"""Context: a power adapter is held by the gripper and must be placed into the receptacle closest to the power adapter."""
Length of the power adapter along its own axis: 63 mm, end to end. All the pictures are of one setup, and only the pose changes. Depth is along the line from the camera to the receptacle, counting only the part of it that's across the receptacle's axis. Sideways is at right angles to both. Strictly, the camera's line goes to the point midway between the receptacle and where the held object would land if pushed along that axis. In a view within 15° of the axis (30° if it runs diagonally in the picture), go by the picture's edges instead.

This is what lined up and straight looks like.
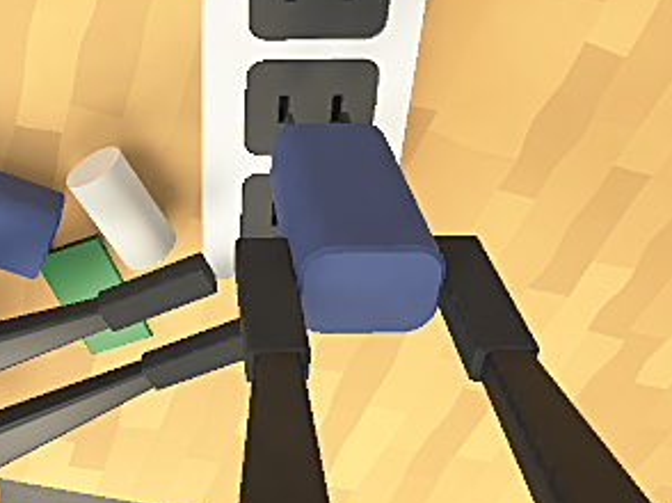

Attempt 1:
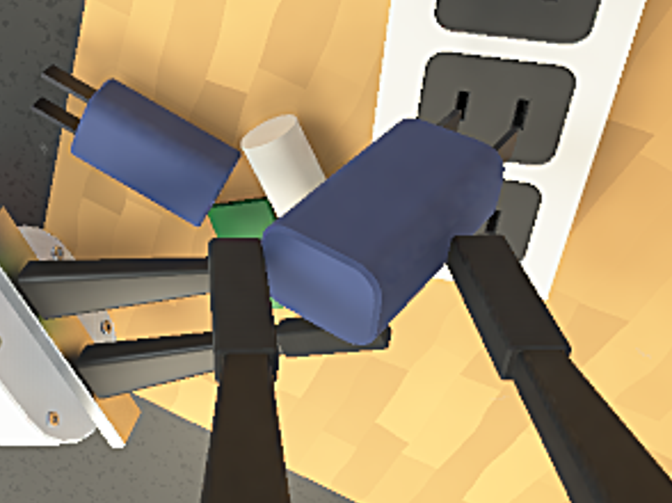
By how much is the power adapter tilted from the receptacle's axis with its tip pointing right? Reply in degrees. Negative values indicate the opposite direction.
22
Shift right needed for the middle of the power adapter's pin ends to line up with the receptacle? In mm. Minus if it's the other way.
0.7
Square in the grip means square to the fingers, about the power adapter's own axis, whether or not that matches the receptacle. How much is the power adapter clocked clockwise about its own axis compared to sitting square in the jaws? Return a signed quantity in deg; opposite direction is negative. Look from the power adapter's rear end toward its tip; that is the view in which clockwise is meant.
-3
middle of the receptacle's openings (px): (490, 110)
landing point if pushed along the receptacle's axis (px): (488, 104)

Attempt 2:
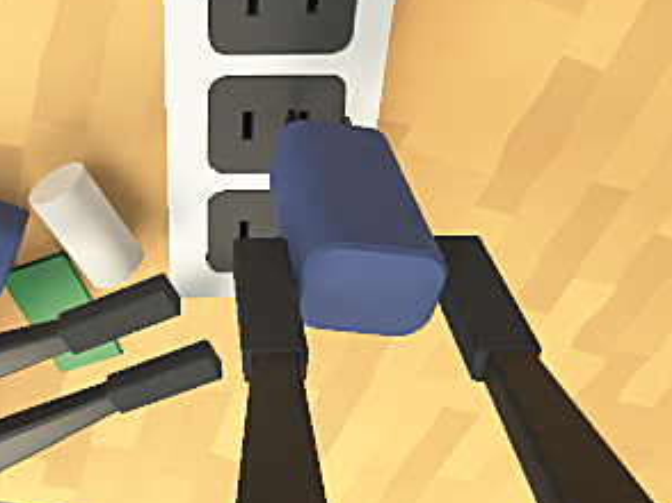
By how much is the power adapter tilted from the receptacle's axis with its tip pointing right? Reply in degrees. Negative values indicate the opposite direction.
0
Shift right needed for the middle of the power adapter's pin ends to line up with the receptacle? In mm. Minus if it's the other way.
-8.9
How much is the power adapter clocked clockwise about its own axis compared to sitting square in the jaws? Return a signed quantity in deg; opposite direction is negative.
8
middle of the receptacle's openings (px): (275, 125)
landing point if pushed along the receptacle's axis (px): (315, 124)

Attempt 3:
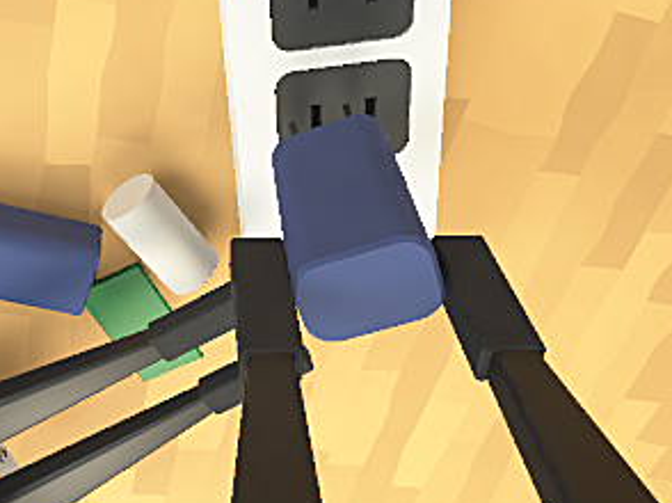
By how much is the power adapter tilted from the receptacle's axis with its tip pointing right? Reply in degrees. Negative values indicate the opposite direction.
4
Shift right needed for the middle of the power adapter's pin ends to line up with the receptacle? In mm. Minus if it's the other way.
5.3
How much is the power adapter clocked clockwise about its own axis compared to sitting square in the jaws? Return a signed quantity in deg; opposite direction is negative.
-21
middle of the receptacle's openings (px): (343, 115)
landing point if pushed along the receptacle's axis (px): (319, 118)

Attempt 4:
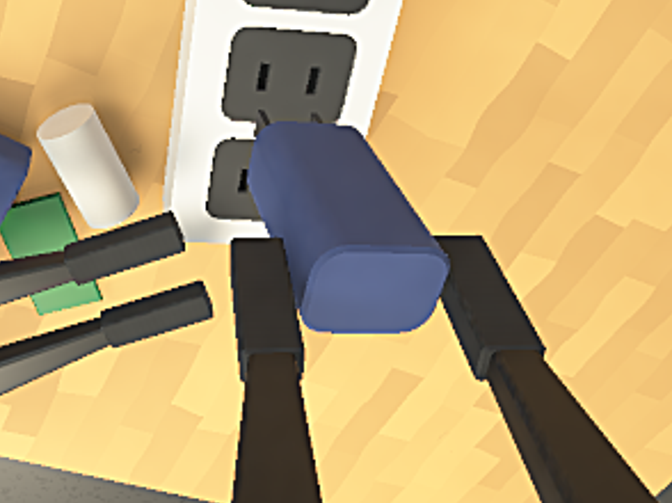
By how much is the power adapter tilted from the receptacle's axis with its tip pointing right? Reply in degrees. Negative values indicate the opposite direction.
-3
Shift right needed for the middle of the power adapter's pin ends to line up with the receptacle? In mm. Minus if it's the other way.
4.8
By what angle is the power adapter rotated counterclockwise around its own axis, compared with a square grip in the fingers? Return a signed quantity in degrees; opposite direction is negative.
-8
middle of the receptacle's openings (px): (288, 79)
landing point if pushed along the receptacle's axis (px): (271, 89)
